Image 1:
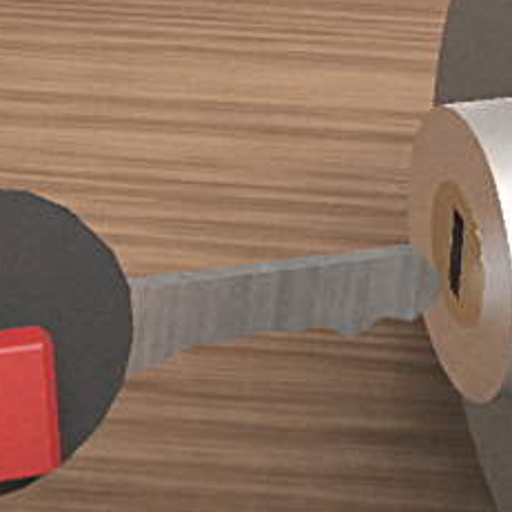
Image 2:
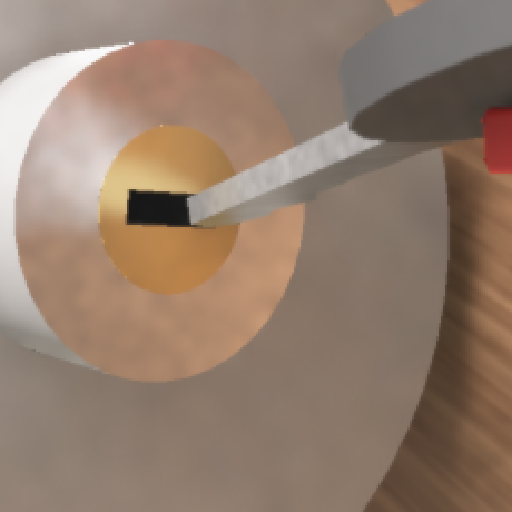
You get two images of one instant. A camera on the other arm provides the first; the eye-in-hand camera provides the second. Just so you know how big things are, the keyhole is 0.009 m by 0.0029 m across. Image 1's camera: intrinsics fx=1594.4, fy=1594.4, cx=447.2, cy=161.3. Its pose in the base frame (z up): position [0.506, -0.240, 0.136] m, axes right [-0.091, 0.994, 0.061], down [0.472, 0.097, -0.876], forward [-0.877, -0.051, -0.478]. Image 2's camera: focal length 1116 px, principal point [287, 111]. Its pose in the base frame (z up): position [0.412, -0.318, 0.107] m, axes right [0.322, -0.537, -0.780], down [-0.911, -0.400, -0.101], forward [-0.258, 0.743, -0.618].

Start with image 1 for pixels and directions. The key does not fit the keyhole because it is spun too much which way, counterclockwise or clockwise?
counterclockwise
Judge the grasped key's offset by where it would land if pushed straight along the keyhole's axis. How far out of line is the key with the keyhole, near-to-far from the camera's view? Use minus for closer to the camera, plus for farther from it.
+1.9 mm
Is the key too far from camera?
Yes
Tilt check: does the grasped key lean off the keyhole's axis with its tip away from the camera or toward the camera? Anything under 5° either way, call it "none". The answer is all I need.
Away
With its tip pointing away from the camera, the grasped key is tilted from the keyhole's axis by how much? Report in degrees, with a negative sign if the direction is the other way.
+16
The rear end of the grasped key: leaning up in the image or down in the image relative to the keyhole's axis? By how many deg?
Up, 1°
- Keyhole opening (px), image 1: [456, 254]
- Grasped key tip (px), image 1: [434, 284]
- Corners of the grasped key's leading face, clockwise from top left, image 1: [429, 268], [442, 277], [438, 300], [426, 292]
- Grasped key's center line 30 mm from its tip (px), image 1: [145, 325]
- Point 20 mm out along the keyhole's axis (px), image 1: [251, 283]
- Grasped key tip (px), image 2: [218, 213]
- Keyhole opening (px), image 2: [173, 209]
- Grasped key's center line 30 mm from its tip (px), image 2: [429, 123]
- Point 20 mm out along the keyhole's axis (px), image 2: [328, 220]
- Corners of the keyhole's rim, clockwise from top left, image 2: [127, 189], [217, 195], [215, 228], [125, 224]
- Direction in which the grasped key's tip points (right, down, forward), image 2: [-0.49, 0.26, 0.83]
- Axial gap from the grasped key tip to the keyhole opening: 2.0 mm
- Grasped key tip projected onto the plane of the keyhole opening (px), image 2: [204, 212]
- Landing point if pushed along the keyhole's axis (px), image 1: [454, 281]
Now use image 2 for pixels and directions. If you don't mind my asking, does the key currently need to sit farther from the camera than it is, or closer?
closer
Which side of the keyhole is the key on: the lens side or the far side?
the far side
